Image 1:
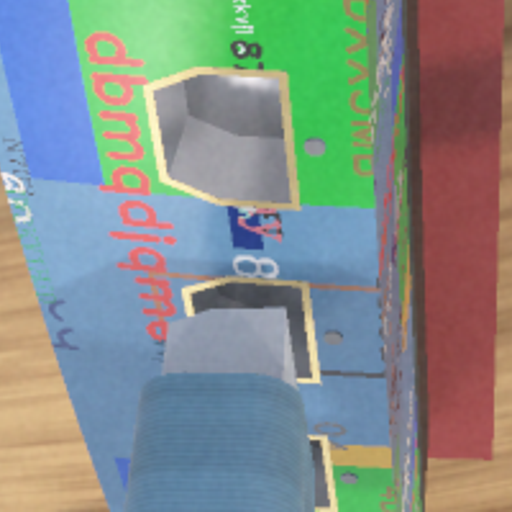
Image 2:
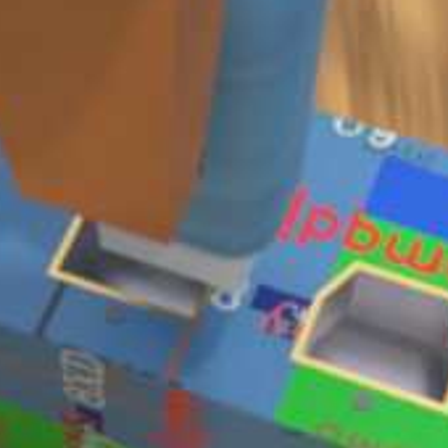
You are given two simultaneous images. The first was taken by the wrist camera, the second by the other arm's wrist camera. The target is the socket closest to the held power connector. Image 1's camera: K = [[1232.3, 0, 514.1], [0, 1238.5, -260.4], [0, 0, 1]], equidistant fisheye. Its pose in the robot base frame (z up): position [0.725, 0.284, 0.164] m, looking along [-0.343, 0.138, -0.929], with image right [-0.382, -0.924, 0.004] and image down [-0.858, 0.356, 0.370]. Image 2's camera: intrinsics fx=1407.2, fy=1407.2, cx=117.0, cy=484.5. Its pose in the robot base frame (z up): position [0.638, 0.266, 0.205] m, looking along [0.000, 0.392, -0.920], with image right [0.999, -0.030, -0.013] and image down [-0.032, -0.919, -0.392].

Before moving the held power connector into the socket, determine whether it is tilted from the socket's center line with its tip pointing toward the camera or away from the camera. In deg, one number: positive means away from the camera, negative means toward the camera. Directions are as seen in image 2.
5.9
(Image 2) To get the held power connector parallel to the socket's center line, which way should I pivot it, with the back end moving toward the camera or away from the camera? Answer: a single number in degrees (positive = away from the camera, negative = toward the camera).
5.9
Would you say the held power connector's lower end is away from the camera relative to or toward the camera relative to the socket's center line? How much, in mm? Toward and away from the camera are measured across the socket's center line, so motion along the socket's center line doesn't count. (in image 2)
Toward, 1.7 mm
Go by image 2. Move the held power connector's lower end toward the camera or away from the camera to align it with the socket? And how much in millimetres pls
Away, 1.7 mm
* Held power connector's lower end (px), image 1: (234, 356)
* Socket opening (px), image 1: (251, 330)
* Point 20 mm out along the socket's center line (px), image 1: (220, 481)
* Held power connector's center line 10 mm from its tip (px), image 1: (229, 435)
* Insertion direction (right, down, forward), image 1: [0.00, -0.37, 0.93]
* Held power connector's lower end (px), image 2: (191, 222)
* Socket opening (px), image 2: (145, 248)
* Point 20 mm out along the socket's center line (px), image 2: (146, 130)
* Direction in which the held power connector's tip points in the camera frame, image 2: [0.05, 0.30, 0.95]
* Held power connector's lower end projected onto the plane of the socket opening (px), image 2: (188, 264)
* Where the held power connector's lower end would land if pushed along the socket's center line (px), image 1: (247, 299)
